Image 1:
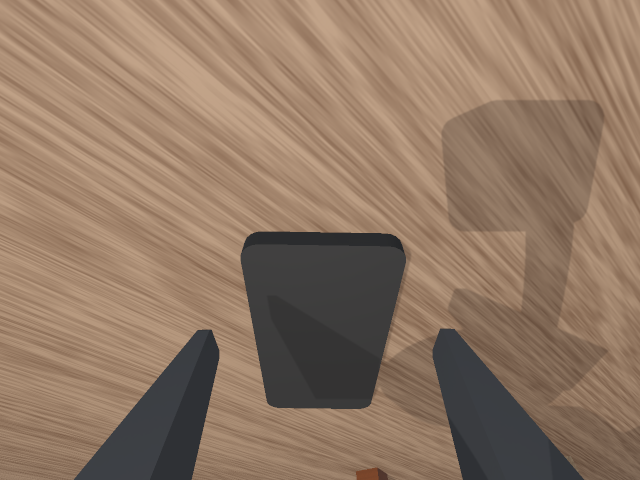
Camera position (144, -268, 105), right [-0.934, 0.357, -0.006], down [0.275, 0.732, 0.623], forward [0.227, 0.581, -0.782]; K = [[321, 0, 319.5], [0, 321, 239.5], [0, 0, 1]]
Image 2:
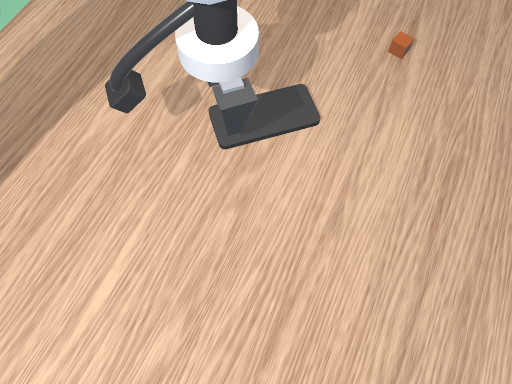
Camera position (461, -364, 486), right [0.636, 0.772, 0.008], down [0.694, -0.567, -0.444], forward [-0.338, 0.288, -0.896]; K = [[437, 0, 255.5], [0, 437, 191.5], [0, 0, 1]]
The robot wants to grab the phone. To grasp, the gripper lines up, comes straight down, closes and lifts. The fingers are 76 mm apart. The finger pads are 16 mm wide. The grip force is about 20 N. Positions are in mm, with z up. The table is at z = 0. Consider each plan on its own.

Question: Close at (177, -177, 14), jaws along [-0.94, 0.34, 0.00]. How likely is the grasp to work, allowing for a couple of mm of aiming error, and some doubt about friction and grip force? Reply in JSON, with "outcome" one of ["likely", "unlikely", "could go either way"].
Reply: {"outcome": "unlikely"}

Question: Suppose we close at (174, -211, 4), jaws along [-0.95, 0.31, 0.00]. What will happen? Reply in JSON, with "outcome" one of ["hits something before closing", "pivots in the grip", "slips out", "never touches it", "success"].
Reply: {"outcome": "never touches it"}
